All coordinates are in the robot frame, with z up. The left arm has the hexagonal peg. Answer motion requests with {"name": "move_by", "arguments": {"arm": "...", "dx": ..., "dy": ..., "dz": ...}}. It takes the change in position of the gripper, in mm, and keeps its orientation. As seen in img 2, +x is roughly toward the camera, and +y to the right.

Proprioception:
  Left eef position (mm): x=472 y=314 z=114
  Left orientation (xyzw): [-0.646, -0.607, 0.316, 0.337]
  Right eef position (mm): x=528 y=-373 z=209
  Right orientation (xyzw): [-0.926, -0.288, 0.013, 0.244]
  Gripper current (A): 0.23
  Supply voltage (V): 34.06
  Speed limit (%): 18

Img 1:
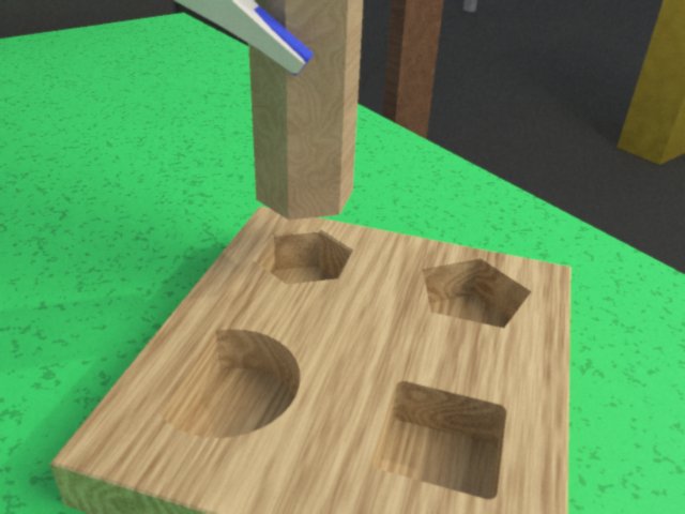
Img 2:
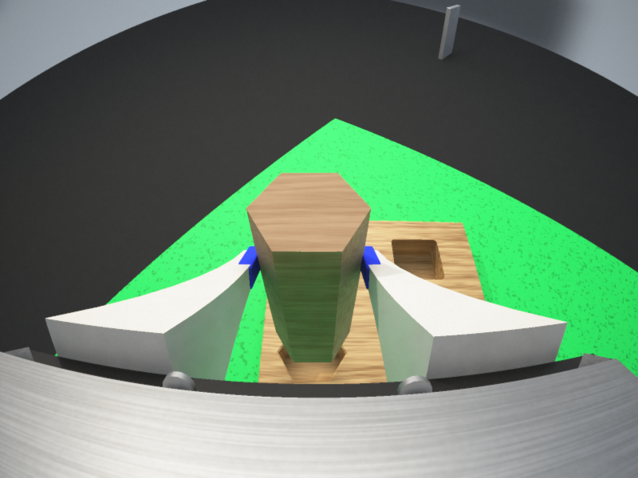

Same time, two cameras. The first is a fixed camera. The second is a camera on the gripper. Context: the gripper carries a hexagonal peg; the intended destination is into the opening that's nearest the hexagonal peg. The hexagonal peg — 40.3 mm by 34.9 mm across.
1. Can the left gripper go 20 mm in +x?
{"name": "move_by", "arguments": {"arm": "left", "dx": 20, "dy": 0, "dz": 0}}
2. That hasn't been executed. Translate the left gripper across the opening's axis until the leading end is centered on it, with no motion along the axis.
{"name": "move_by", "arguments": {"arm": "left", "dx": 1, "dy": -1, "dz": 0}}
